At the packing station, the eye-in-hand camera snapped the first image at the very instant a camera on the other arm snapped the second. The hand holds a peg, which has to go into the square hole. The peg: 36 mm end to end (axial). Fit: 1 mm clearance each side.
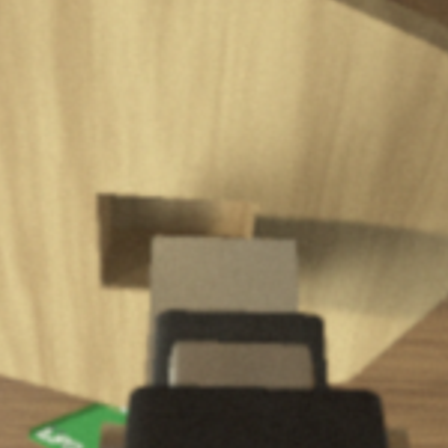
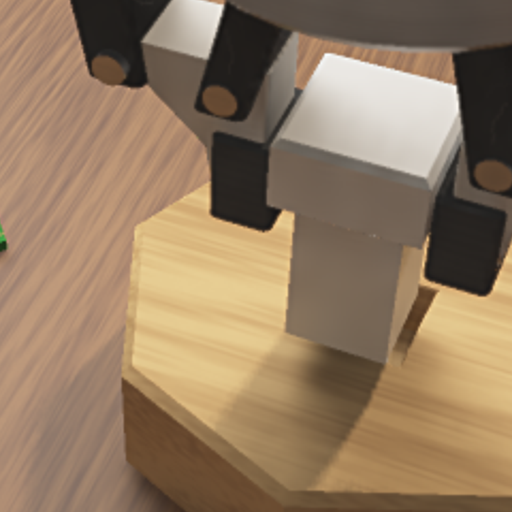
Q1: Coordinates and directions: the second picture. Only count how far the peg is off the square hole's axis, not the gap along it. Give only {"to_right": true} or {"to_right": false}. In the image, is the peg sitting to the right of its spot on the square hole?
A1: {"to_right": false}
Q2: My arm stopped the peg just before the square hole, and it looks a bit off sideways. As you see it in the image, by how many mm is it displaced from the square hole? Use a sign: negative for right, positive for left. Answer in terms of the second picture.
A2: +1.6 mm
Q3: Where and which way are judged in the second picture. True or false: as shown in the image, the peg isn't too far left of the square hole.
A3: False
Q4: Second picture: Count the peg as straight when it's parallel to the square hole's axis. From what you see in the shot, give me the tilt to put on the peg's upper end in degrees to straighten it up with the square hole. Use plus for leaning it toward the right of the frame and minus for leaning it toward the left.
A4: -2°
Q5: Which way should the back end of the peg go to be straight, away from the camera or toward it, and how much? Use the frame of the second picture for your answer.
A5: Away from the camera, 2 degrees.
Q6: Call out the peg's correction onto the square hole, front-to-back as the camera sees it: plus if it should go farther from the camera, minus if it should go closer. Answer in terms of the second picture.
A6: +5.1 mm
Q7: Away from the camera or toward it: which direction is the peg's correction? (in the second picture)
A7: Away from the camera.
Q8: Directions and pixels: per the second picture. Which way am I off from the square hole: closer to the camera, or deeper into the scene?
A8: Closer to the camera.
